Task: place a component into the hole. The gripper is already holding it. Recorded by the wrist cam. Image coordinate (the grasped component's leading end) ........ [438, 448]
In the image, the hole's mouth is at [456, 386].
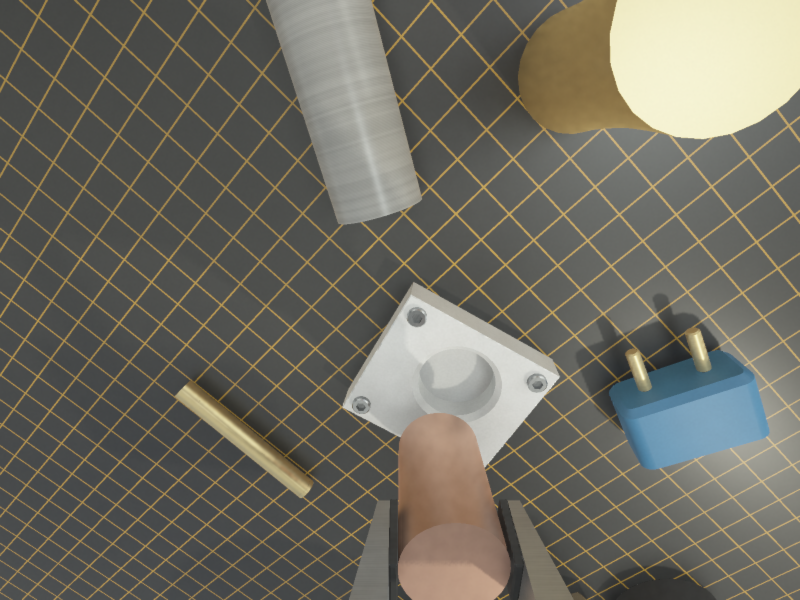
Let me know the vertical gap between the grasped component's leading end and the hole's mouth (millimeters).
11.2
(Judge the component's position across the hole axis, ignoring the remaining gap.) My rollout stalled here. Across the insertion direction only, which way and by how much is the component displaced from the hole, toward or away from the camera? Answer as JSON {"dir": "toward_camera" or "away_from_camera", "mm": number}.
{"dir": "away_from_camera", "mm": 17.7}
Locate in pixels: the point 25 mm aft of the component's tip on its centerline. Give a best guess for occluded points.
[444, 498]
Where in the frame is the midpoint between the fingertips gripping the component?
[447, 515]
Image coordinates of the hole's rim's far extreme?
[456, 418]
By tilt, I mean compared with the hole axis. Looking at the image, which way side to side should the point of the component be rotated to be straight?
Right
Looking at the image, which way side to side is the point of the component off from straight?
Left
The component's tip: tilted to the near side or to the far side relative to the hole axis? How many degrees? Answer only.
6° to the far side
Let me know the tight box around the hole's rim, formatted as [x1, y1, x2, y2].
[417, 351, 495, 418]
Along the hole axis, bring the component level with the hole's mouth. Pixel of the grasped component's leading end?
[438, 427]
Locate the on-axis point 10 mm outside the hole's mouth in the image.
[456, 402]
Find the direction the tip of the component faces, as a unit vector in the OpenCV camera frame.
[0.00, -0.28, 0.96]
